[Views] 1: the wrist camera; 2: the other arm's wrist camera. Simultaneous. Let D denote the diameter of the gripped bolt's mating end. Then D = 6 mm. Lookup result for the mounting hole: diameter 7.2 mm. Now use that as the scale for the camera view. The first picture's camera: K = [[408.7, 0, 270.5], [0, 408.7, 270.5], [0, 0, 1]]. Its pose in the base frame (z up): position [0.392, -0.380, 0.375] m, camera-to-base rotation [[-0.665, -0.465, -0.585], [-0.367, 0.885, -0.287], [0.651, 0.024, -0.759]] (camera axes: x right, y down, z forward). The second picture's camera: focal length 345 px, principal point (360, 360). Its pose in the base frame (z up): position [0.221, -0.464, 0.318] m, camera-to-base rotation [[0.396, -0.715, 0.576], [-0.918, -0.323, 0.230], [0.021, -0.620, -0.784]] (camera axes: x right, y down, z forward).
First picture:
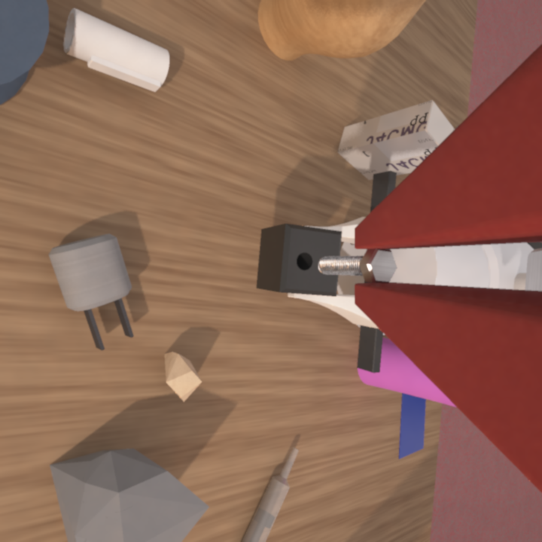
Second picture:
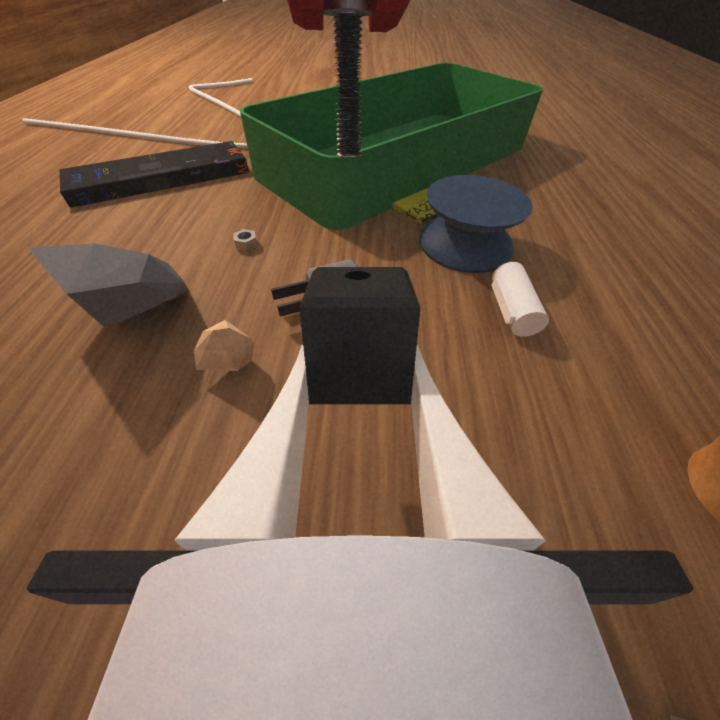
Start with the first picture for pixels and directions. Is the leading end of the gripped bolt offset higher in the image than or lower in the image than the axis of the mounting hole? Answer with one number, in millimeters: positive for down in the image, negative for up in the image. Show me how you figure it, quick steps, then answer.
Tip at (325, 265), mounting hole at (304, 261)
Gap along the axis ≈ 27.2 mm
Pushed straight in, it lands at (291, 265)
Its miss has a component of 3.6 px down in the image
Scale that way ≈ 2.51 px/mm
Offset = 3.6 / 2.51 = 1.4 mm
=> 1.4

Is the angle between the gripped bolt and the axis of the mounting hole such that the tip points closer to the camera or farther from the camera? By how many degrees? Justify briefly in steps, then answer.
Tip at (325, 265)
20 mm back along its center line: (364, 265)
If it were straight, that would be at (358, 265)
The difference has a component of 5.9 px farther from the camera
At about 2.95 px/mm, that's 5.9 / 2.95 = 2.0 mm
Its back end leans asin(2.0 / 20) = 6° that way, so its tip points closer to the camera
=> closer, 6°

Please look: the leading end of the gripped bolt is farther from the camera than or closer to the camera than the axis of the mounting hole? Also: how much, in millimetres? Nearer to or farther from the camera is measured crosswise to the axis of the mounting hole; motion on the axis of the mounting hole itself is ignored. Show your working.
The first picture: tip at (325, 265), mounting hole at (304, 261)
The second picture: tip at (349, 155), mounting hole at (357, 275)
Let g be the gap along the axis, d the offset away from the first picture's camera, and s the offset downward in the first picture
s ≈ 1.4 mm
In the first picture it looks 6.8 mm out along the axis: 0.44 g + 0.9 d - 0.01 s = 6.8
In the second picture it looks 27.6 mm out along the axis: 0.95 g - 0.32 d - 0.03 s = 27.6
Solving: g = 27.2 mm, d = -5.7 mm
=> closer, 5.7 mm
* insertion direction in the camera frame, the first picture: [-0.36, -0.02, 0.93]
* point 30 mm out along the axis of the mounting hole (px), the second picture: (357, 142)
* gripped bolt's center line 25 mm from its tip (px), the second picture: (347, 6)
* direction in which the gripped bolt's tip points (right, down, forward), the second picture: [-0.01, 0.79, 0.62]
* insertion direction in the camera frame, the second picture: [0.00, 0.85, 0.53]
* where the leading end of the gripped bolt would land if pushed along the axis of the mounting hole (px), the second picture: (350, 268)

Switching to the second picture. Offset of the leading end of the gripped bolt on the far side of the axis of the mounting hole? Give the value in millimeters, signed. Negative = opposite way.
5.5
